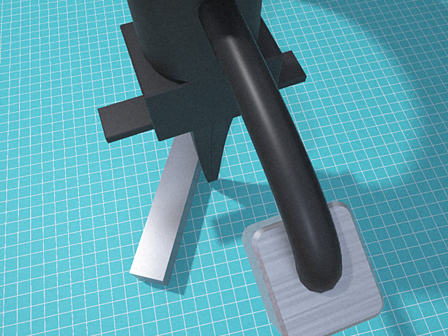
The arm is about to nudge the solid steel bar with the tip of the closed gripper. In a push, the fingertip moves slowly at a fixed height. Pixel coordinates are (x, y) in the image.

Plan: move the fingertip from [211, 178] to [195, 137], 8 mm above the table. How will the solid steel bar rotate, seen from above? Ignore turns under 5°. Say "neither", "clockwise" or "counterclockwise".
counterclockwise
